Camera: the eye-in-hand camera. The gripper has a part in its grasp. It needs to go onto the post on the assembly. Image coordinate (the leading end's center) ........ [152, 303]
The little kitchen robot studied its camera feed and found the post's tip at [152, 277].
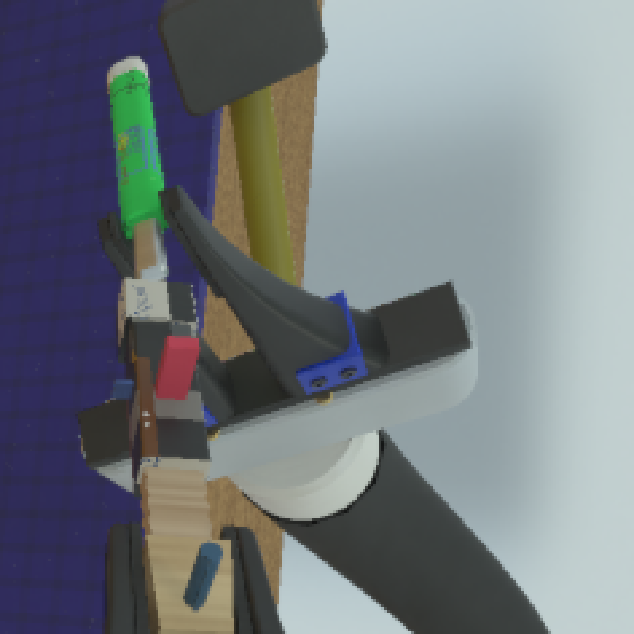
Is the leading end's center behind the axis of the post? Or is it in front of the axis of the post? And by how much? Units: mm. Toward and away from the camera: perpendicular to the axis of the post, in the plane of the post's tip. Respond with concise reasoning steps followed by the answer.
Leading end at [152, 303], post at [152, 277]
Gap along the axis ≈ 15.1 mm
Pushed straight on, it lands at [146, 255]
Its miss has a component of 23.2 px toward the viewer
Scale that way ≈ 4.66 px/mm
Offset = 23.2 / 4.66 = 5.0 mm
Answer: 5.0 mm in front
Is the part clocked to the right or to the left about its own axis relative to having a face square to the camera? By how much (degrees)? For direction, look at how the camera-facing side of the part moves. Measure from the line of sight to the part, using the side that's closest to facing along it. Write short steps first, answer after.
Across its leading end, its midline runs from [118, 300] to [186, 305]
Square to the camera, that would run from [118, 308] to [187, 297]
So it's rolled about 16° to the right
Answer: 16 degrees right
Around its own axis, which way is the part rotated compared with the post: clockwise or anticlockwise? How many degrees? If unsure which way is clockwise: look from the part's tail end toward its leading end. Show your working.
Across its leading end, its midline runs from [118, 300] to [186, 305]
Matched to the post, that would run from [119, 314] to [186, 292]
So it's rolled about 27° clockwise
Answer: 27 degrees clockwise
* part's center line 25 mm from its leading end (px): [162, 396]
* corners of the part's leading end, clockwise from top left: [122, 277], [192, 282], [181, 328], [114, 323]
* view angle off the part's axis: 35 degrees
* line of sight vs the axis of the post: 34 degrees
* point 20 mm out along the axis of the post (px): [160, 343]
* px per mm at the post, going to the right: 5.4
